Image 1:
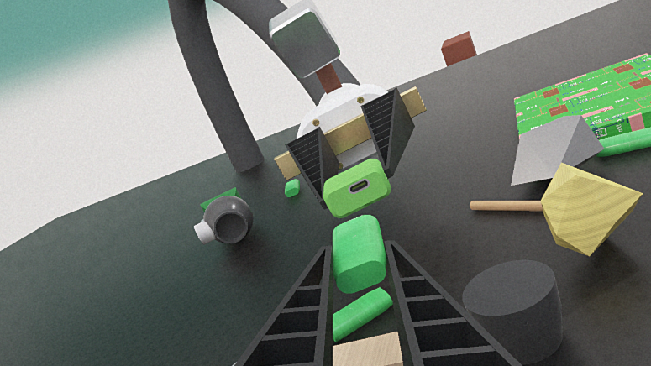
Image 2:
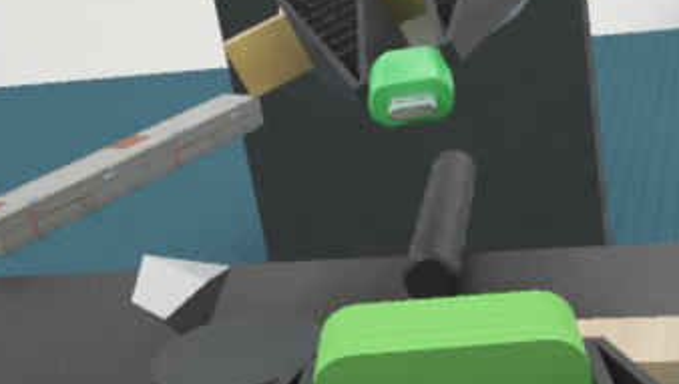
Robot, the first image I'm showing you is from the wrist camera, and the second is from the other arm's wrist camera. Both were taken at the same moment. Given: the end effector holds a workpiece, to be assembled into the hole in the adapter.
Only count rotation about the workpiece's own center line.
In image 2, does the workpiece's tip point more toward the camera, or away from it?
Toward

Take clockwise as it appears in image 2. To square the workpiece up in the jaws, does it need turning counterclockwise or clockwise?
Counterclockwise

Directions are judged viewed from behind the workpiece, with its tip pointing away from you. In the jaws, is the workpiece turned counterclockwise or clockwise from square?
Counterclockwise

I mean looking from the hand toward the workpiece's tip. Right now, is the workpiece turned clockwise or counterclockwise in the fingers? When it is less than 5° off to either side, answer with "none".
Counterclockwise

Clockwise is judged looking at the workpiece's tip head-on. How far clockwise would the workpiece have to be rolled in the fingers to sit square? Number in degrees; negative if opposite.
-18
